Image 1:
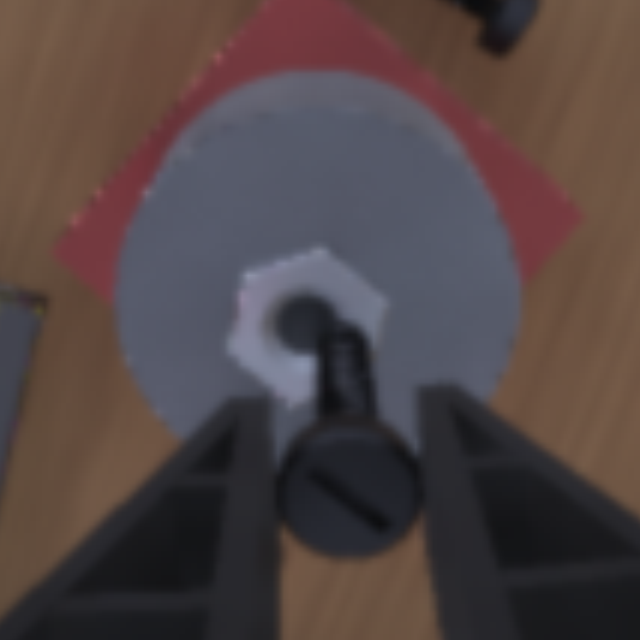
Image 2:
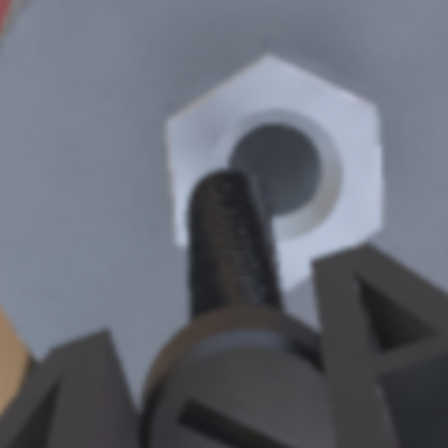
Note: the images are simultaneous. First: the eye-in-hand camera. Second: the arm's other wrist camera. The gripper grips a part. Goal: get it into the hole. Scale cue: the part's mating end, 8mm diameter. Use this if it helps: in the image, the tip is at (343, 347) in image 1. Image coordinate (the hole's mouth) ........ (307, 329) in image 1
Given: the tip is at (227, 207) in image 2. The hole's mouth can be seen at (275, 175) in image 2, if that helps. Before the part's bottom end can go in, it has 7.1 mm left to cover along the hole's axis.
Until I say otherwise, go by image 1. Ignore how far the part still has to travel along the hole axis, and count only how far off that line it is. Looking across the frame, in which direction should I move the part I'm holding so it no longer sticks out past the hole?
To the left.
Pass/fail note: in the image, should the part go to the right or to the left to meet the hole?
To the left
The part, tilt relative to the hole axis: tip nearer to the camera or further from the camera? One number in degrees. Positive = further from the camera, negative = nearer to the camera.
0
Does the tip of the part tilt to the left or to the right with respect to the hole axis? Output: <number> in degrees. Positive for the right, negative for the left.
0
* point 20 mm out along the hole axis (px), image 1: (307, 373)
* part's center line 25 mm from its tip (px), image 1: (345, 408)
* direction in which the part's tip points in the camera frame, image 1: [-0.02, -0.05, 1.00]
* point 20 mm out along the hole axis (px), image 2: (285, 242)
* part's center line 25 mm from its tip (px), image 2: (236, 299)
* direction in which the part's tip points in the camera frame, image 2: [-0.04, -0.06, 1.00]
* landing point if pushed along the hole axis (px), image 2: (226, 184)
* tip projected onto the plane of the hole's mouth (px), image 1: (342, 332)
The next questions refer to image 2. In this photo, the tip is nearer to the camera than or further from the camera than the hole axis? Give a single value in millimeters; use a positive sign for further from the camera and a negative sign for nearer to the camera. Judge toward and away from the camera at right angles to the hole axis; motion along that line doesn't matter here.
0.3
